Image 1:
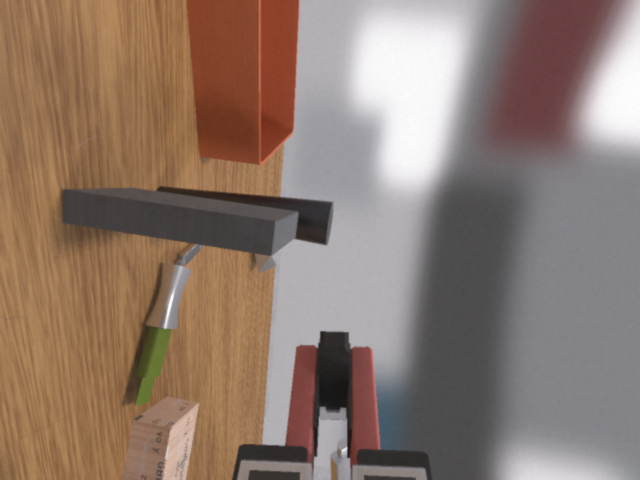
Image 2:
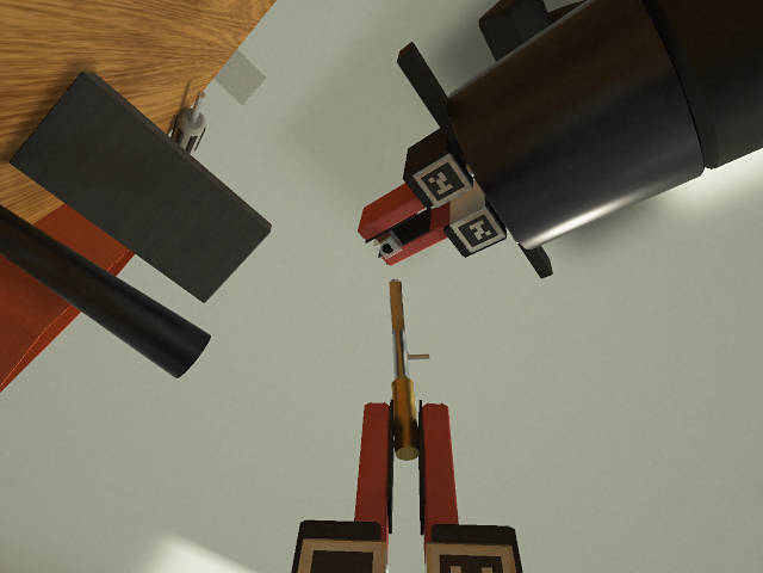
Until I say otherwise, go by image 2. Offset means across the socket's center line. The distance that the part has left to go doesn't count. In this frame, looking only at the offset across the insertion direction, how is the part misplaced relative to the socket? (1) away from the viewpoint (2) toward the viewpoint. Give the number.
1

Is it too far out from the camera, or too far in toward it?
Too far out from the camera, 2.8 mm.

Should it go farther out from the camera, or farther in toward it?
Farther in toward the camera, 2.8 mm.

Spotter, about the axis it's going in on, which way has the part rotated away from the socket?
Clockwise

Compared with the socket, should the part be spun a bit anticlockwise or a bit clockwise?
anticlockwise

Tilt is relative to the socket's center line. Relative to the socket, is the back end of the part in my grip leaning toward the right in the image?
Yes

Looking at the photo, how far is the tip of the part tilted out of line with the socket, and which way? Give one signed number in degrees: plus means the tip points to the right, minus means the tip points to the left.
-3°

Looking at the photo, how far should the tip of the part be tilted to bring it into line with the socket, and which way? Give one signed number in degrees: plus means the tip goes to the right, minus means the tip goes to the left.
3°

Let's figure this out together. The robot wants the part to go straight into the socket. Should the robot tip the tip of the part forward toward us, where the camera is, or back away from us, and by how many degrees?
Forward toward us, 2 degrees.

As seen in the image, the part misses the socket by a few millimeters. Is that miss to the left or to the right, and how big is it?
To the right, 3.2 mm
